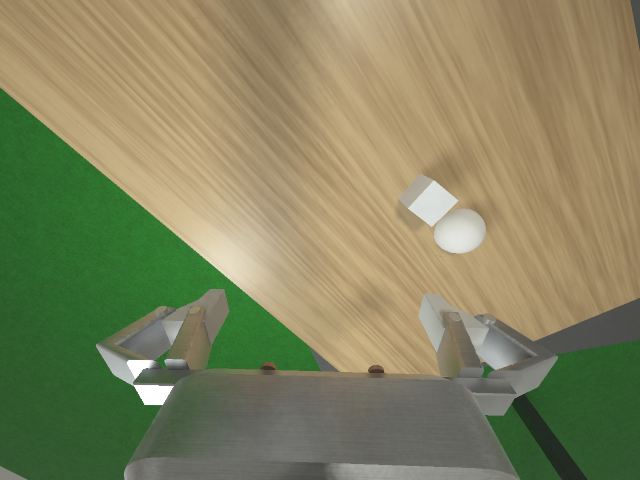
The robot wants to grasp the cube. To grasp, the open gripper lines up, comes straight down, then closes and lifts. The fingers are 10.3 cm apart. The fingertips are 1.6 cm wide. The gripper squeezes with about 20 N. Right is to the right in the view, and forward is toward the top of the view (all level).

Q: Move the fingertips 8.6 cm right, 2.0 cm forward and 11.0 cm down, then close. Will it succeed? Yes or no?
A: Yes

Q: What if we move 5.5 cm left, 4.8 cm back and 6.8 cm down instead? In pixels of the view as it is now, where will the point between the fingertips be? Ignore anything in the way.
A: (262, 291)

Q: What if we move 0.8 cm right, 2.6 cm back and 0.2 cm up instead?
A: (337, 340)
